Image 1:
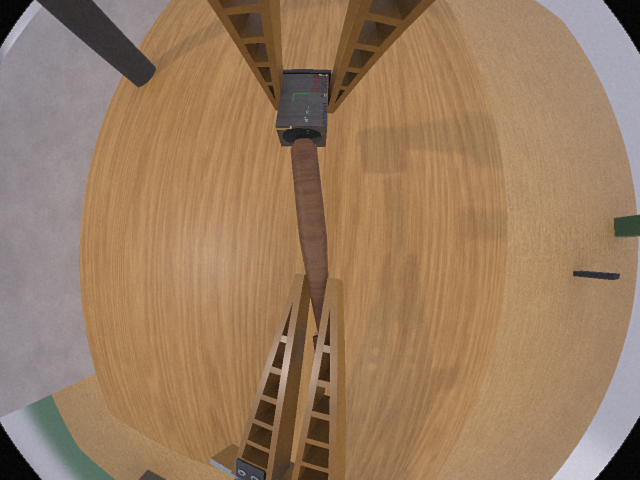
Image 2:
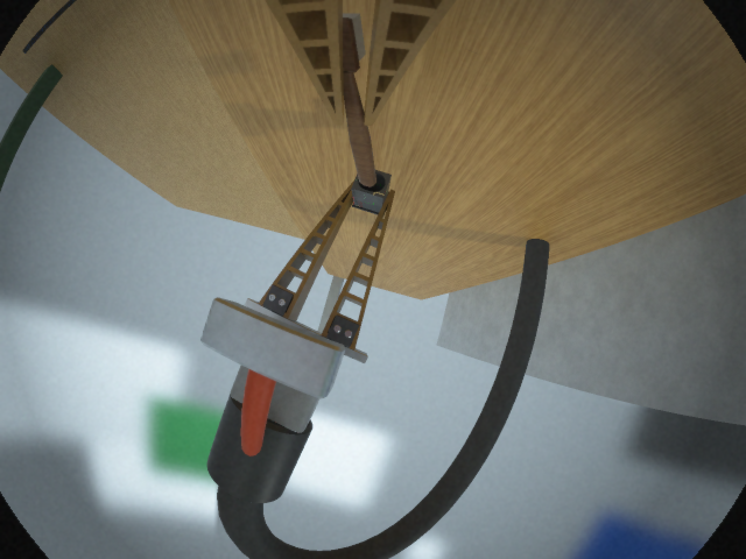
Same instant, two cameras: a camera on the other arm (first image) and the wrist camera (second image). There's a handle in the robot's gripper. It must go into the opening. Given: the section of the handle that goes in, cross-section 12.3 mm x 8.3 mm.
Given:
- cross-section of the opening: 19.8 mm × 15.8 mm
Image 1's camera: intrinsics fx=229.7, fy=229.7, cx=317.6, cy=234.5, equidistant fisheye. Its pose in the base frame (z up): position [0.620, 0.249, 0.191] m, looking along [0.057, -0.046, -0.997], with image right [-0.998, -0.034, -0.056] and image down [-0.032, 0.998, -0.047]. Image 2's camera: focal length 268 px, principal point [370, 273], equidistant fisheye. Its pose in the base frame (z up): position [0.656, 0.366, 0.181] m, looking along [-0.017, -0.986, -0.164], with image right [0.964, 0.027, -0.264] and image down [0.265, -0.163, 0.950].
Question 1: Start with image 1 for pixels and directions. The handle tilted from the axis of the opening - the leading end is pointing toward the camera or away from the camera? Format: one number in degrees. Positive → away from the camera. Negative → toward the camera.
-7

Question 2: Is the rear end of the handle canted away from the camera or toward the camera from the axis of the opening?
Away

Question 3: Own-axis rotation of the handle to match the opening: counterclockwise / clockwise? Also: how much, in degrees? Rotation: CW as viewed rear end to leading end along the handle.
3° counterclockwise

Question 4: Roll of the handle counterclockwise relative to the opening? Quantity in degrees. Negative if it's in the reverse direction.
-3

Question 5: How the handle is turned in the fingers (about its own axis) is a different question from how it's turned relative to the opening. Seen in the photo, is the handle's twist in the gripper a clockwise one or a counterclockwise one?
It's a clockwise twist.

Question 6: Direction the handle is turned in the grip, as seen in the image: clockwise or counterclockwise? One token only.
clockwise

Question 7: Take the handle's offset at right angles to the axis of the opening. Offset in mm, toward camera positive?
4.7 mm

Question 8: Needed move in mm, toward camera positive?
-4.7 mm

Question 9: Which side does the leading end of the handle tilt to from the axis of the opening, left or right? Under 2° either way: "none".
Left

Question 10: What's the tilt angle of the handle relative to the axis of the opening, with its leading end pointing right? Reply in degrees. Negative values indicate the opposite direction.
-9
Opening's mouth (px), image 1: [302, 136]
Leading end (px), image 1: [302, 140]
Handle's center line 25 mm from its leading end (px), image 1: [308, 191]
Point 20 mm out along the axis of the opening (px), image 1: [299, 173]
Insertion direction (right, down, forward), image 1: [0.04, -0.99, 0.13]
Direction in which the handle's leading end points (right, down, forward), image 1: [-0.11, -0.99, 0.00]
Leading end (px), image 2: [368, 183]
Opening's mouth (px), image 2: [371, 181]
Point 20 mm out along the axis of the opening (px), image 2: [371, 168]
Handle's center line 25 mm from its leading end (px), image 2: [364, 161]
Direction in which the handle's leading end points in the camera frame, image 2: [0.09, 0.25, 0.96]
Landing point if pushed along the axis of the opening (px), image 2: [368, 186]
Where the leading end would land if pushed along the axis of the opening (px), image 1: [303, 131]
